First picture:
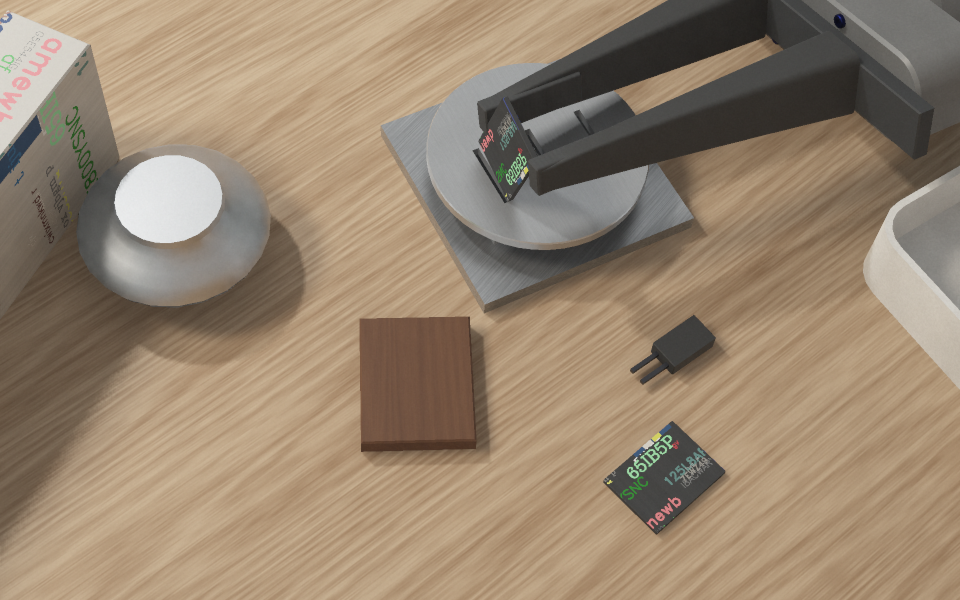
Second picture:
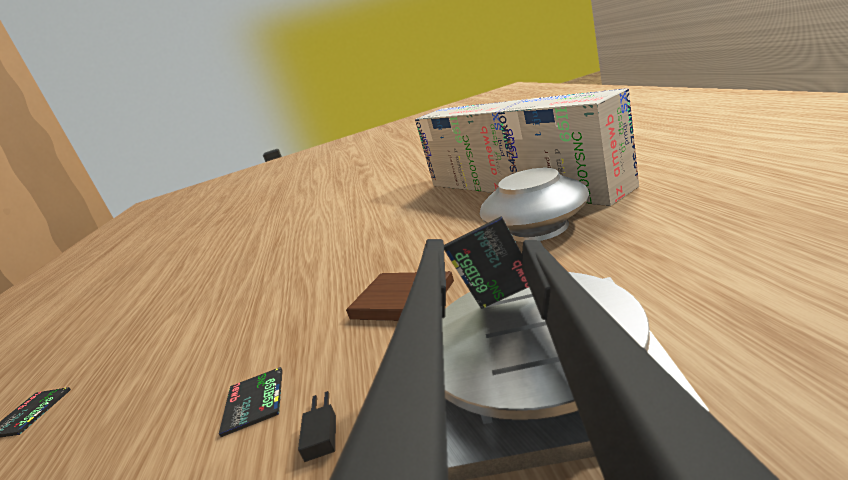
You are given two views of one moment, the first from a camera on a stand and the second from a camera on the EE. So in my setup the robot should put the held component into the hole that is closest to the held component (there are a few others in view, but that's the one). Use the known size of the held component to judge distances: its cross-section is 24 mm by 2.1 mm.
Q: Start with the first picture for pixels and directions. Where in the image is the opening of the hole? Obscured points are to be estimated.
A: (491, 175)
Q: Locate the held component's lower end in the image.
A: (495, 170)
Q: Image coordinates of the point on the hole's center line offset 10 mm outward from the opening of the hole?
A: (493, 158)
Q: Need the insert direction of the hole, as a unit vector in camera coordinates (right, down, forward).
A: [-0.05, 0.51, 0.86]
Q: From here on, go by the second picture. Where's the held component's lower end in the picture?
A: (508, 295)
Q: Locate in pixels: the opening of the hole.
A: (511, 300)
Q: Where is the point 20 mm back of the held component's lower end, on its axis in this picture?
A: (486, 256)
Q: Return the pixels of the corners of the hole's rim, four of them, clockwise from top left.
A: (480, 305), (541, 291), (542, 294), (481, 308)
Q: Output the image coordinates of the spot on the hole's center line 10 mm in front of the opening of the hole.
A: (506, 278)
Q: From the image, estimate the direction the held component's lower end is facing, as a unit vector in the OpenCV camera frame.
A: [0.49, 0.76, 0.42]
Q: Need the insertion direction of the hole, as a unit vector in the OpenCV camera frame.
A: [0.27, 0.89, 0.37]
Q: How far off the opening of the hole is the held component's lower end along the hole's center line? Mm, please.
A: 3 mm
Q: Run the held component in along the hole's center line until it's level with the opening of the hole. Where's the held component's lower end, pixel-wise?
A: (510, 301)
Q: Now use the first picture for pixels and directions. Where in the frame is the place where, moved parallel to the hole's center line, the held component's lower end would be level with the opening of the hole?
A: (494, 175)
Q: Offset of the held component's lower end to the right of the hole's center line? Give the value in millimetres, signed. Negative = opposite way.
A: +1
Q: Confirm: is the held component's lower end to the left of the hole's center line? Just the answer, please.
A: No
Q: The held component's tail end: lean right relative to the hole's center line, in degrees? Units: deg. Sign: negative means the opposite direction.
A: +12
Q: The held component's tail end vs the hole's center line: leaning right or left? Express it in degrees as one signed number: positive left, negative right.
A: -12
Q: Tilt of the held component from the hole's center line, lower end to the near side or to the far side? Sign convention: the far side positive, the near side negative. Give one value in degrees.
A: +9
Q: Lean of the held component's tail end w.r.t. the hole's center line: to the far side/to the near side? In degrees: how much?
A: 9° to the near side
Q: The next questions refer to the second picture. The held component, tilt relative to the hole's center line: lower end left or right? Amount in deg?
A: 14° right
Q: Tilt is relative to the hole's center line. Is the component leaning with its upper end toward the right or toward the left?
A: Its upper end is leaning toward the left.
